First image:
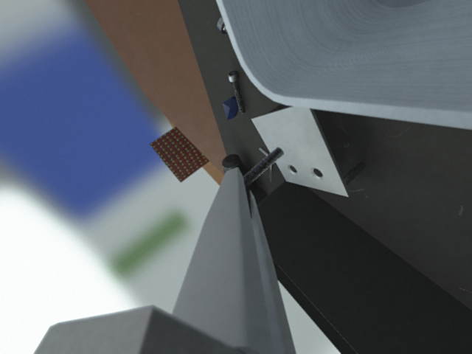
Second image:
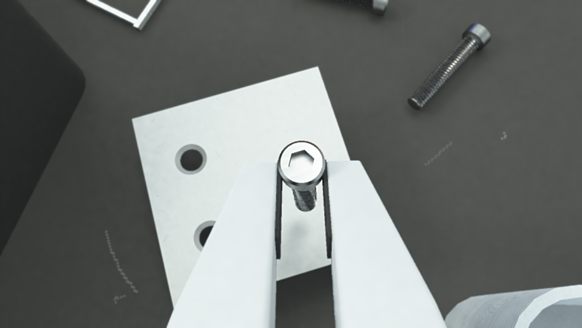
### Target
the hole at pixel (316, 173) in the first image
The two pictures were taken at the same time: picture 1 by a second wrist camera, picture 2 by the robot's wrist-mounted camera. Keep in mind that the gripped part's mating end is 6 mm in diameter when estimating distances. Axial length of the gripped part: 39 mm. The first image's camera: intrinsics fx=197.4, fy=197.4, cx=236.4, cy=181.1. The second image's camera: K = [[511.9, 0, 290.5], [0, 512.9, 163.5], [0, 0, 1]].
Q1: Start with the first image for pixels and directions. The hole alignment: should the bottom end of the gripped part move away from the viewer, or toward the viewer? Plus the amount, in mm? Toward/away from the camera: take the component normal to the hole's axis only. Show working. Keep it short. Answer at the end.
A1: The first image: tip at (280,151), hole at (316,173)
The second image: tip at (305,201), hole at (210,237)
Let g be the gap along the axis, d the offset away from the first image's camera, and s the offset downward in the first image
s ≈ -24.8 mm
In the first image it looks 4.9 mm out along the axis: 0.86 g + 0.5 d + 0.05 s = 4.9
In the second image it looks -13.6 mm out along the axis: 0.23 g + 0.97 d + 0.11 s = -13.6
Solving: g = 15.8 mm, d = -15.0 mm
Answer: away, 15.0 mm

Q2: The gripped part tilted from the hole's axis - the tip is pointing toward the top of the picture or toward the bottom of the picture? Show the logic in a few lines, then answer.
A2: Tip at (280,151)
20 mm back along its center line: (255,172)
If it were straight, that would be at (254,172)
The difference has a component of 1.0 px toward the bottom of the picture
At about 1.79 px/mm, that's 1.0 / 1.79 = 0.6 mm
Its back end leans asin(0.6 / 20) = 2° that way, so its tip points toward the top of the picture
Answer: up

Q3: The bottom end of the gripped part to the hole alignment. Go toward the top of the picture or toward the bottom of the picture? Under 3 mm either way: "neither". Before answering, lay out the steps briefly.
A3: Tip at (280,151), hole at (316,173)
Gap along the axis ≈ 15.8 mm
Pushed straight in, it lands at (299,135)
Its miss has a component of 40.4 px toward the top of the picture
Scale that way ≈ 1.63 px/mm
Offset = 40.4 / 1.63 = 24.8 mm
Answer: down
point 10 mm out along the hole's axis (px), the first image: (306,183)
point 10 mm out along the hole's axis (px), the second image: (203,231)
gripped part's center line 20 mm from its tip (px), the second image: (303,184)
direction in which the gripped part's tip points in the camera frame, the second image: [0.05, 0.27, 0.96]
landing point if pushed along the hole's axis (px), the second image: (305,212)
